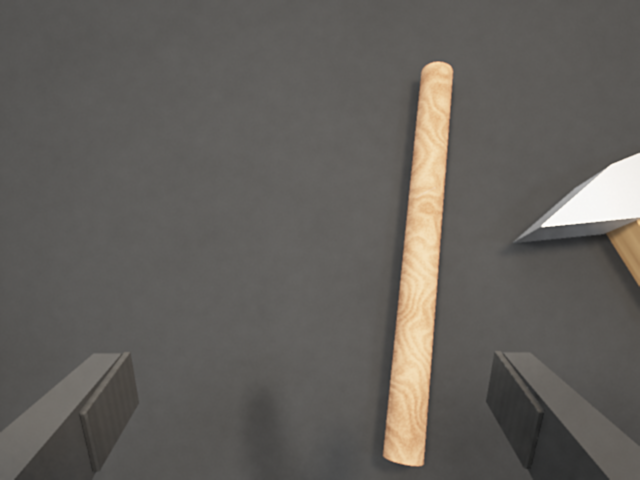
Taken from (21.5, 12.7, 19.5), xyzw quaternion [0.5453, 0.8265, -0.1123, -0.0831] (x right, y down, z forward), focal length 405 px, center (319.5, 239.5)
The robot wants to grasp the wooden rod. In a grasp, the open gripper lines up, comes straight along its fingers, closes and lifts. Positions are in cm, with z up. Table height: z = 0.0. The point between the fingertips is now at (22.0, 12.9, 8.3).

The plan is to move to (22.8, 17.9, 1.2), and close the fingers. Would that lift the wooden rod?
Yes.
